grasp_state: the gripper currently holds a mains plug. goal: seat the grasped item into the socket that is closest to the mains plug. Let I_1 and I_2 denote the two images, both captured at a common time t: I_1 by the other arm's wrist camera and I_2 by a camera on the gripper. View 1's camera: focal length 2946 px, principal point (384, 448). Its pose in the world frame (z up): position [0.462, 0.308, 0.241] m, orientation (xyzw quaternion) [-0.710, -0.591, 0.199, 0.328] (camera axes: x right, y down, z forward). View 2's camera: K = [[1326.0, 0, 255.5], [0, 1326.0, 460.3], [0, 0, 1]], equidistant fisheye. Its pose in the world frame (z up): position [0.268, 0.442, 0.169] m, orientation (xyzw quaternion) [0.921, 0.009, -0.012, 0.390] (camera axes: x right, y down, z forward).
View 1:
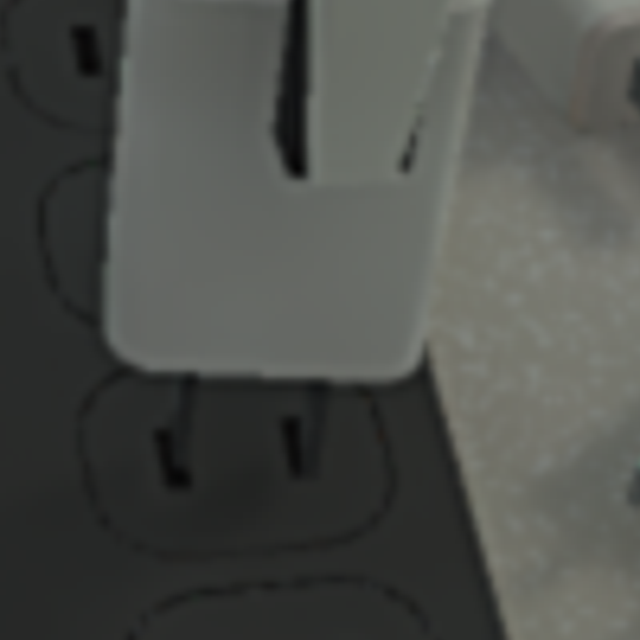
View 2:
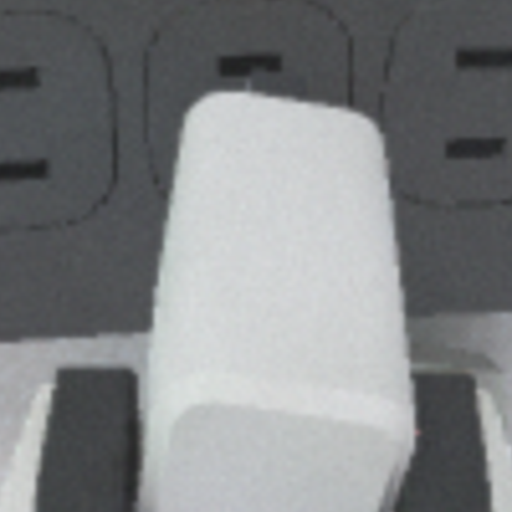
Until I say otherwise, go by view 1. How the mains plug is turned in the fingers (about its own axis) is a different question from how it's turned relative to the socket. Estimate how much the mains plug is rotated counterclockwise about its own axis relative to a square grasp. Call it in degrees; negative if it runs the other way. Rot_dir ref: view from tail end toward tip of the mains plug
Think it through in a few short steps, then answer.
Across its tip, its midline runs from (170, 445) to (315, 452)
Square in the fingers, that would run from (171, 454) to (313, 443)
So it's rolled about 10° clockwise
Answer: -10
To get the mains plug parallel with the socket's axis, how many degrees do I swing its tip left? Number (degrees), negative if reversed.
1
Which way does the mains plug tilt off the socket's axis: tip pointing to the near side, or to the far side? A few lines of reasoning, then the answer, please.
If it were straight, the mains plug would be seen about 38° from end-on
It's seen about 44° from end-on
Its tail end leans 44 - 38 = 6° to the far side, so its tip points to the near side
Answer: Near side
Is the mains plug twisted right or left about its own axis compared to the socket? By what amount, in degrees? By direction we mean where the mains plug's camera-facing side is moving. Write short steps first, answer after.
Across its tip, its midline runs from (170, 445) to (315, 452)
Matched to the socket, that would run from (171, 454) to (313, 443)
So it's rolled about 10° left
Answer: 10 degrees left
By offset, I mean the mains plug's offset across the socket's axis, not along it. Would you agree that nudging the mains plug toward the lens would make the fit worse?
Yes
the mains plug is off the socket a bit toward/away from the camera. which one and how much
toward, 1.7 mm
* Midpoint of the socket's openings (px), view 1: (236, 452)
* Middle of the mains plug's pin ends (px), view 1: (243, 448)
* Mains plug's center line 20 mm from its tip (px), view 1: (263, 299)
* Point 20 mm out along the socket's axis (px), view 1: (256, 324)
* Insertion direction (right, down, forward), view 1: [-0.13, 0.60, 0.79]
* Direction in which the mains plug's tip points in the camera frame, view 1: [-0.13, 0.69, 0.71]
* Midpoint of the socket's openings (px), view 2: (249, 111)
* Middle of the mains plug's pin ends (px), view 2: (267, 123)
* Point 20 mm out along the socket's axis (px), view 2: (268, 207)
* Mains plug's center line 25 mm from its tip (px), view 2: (265, 247)
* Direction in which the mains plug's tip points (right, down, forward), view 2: [0.01, -0.70, 0.71]
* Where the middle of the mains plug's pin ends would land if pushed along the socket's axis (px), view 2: (265, 110)
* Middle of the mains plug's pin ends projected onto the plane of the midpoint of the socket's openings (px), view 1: (240, 467)
